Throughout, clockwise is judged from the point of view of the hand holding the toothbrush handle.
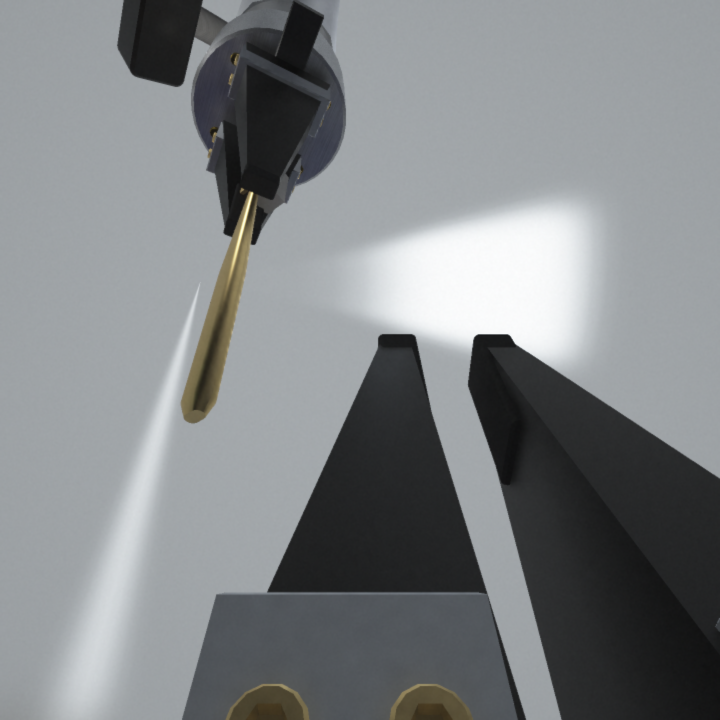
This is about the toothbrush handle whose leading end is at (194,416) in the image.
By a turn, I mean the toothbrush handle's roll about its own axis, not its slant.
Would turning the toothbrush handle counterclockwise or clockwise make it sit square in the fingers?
clockwise
